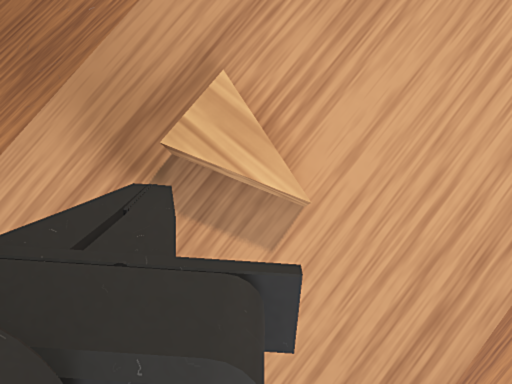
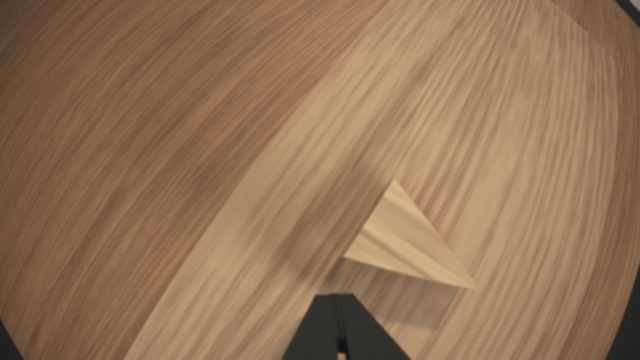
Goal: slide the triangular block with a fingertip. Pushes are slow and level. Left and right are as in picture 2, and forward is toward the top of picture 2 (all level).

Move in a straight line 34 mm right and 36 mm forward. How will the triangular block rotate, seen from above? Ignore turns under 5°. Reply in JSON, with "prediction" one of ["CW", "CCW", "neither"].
{"prediction": "CW"}
